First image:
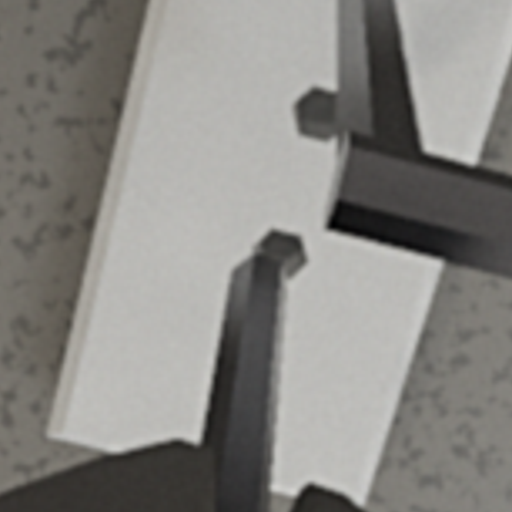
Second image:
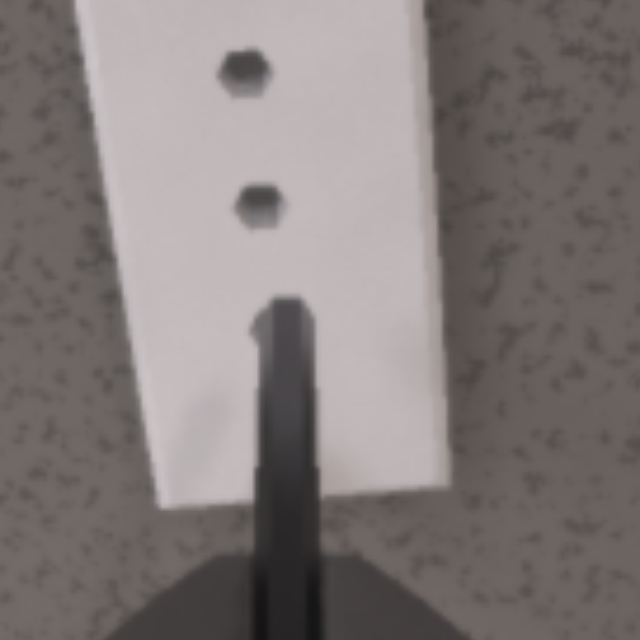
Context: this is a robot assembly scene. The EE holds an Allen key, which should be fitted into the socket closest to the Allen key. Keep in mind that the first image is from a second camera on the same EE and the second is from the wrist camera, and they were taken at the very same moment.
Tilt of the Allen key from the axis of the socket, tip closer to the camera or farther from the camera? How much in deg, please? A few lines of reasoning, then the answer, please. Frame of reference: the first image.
If it were straight, the Allen key would be seen about 23° from end-on
It's seen about 23° from end-on
Its rear end leans 23 - 23 = 0°
Answer: 0°
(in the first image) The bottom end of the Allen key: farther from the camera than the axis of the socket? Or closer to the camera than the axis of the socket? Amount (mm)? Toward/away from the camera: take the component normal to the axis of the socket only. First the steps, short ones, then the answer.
The first image: tip at [259, 278], socket at [280, 255]
The second image: tip at [287, 315], socket at [260, 207]
Let g be the gap along the axis, d the offset away from the first image's camera, and s the offset to the right in the first image
s ≈ -1.6 mm
In the first image it looks 2.1 mm out along the axis: 0.38 g + 0.92 d + 0.01 s = 2.1
In the second image it looks 10.2 mm out along the axis: 0.41 g - 0.88 d + 0.26 s = 10.2
Solving: g = 16.3 mm, d = -4.4 mm
Answer: closer, 4.4 mm
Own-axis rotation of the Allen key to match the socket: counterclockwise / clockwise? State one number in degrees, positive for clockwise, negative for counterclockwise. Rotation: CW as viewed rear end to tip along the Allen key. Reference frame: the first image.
-5
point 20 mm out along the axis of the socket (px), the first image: [270, 347]
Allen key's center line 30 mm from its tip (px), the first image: [235, 464]
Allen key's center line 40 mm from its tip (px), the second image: [287, 566]
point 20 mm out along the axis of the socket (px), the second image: [257, 295]
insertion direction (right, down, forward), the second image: [0.00, -0.65, 0.76]
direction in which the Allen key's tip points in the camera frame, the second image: [0.00, -0.65, 0.76]
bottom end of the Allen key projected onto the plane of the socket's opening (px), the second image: [287, 241]
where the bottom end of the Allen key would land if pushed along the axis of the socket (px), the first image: [268, 209]
